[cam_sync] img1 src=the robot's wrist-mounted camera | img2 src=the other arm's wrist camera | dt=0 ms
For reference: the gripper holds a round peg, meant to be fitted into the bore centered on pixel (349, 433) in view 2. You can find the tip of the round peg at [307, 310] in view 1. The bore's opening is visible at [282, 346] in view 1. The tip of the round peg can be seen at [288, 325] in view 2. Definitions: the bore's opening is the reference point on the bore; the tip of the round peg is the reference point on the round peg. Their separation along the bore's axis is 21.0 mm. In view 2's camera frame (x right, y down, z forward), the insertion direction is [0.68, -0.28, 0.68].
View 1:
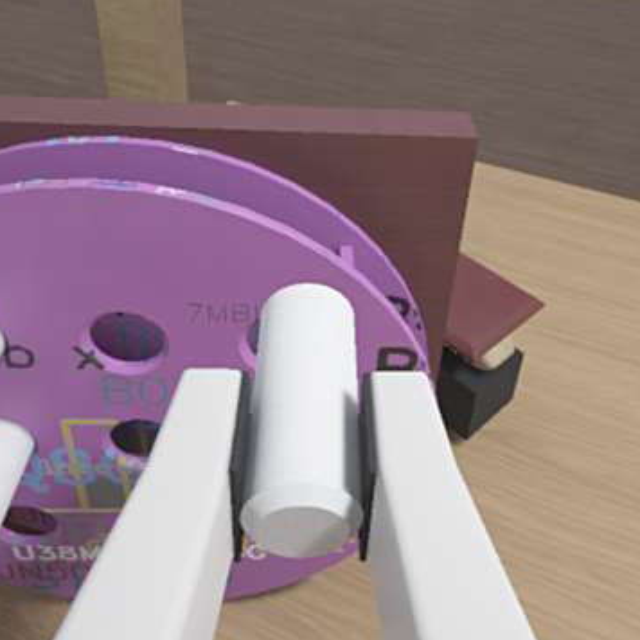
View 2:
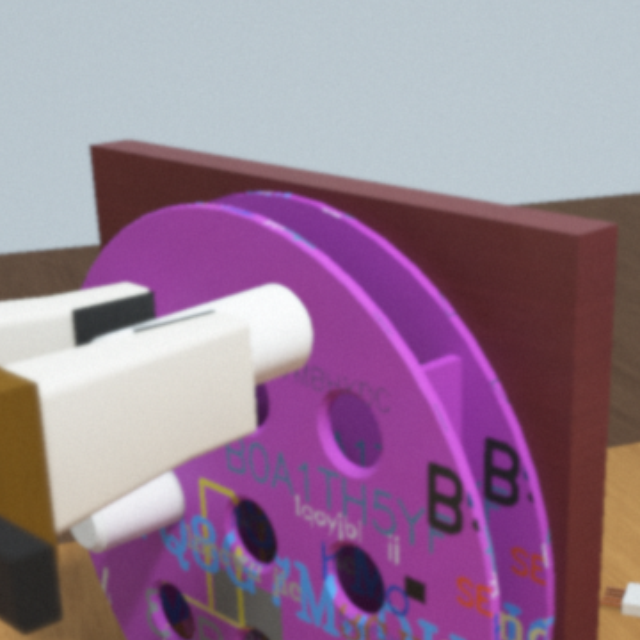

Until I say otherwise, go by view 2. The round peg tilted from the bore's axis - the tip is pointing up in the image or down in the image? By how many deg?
up, 1.9 degrees
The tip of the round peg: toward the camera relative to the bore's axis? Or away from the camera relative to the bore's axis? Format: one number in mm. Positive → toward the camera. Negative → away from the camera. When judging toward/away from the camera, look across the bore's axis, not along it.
+18.7
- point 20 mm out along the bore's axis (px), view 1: [277, 414]
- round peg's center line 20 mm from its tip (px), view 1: [305, 396]
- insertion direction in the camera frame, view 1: [-0.04, -0.52, 0.85]
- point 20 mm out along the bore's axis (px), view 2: [280, 460]
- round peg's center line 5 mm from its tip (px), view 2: [269, 332]
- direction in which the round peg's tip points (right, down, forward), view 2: [0.68, -0.31, 0.67]
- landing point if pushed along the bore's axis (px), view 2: [364, 303]
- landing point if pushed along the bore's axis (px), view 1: [309, 244]
